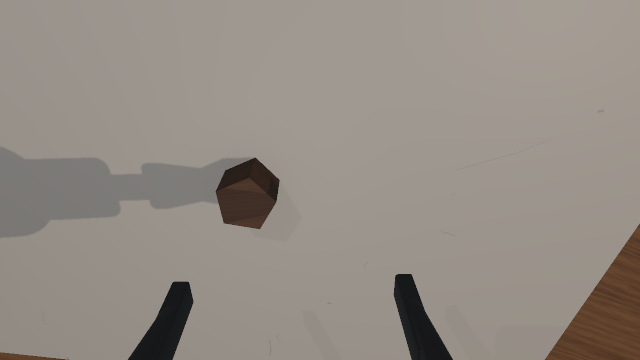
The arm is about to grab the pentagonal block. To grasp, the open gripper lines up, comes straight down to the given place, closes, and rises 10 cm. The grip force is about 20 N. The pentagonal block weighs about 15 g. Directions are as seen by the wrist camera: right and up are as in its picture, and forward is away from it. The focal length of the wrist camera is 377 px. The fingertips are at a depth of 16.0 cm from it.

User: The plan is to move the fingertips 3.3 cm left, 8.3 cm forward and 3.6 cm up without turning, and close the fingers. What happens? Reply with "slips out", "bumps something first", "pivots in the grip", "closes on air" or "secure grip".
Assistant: secure grip
